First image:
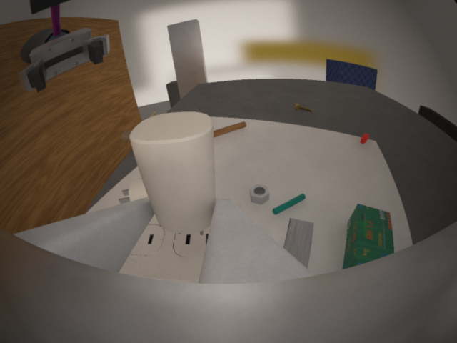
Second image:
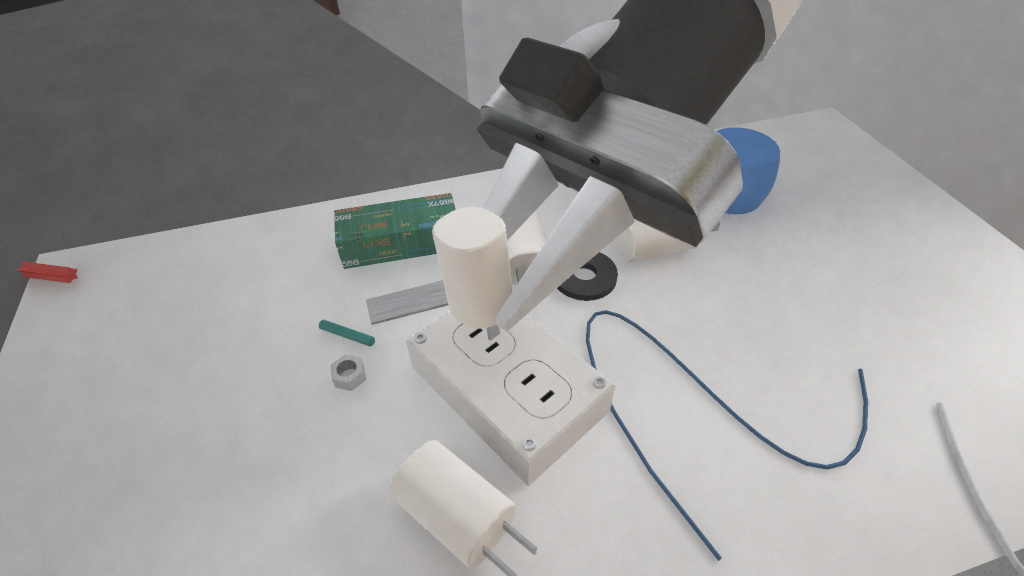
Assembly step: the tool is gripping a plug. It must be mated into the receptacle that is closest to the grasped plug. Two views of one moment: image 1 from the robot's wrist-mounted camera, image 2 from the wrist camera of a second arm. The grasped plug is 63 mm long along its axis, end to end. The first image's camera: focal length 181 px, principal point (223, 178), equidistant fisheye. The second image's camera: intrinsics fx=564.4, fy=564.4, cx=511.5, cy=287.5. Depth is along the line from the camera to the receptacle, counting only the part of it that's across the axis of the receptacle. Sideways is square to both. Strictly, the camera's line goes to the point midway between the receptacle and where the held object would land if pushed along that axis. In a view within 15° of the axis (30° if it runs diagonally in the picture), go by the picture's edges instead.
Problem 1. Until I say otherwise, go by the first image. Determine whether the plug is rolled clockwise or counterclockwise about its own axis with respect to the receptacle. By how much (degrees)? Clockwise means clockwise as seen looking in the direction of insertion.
0°

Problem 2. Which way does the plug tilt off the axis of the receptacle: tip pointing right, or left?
Left

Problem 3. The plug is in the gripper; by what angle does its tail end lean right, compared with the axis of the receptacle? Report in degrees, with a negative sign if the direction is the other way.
6

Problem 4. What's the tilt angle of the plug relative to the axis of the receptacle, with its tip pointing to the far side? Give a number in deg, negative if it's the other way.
3

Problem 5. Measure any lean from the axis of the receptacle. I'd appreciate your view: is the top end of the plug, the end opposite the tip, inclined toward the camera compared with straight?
Yes

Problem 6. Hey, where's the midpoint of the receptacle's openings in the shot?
(197, 239)

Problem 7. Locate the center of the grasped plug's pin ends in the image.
(191, 230)

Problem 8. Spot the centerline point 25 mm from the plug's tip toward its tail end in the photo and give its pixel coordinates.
(184, 200)

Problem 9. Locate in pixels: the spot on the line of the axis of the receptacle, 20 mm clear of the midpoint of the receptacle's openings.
(189, 218)

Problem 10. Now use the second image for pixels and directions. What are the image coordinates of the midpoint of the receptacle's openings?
(483, 339)

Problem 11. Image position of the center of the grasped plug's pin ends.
(485, 330)

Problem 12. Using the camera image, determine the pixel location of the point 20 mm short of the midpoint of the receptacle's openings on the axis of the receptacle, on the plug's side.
(482, 314)

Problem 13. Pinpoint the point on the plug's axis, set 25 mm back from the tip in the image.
(479, 293)

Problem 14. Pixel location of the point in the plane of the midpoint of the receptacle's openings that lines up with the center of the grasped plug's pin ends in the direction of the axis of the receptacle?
(486, 342)

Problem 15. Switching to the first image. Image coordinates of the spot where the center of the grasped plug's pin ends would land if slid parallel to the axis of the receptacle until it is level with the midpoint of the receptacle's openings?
(194, 239)

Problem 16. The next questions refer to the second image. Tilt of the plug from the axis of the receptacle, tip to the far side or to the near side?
Near side

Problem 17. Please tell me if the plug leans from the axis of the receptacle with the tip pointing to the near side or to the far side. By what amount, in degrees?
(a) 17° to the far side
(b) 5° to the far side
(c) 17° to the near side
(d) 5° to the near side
d
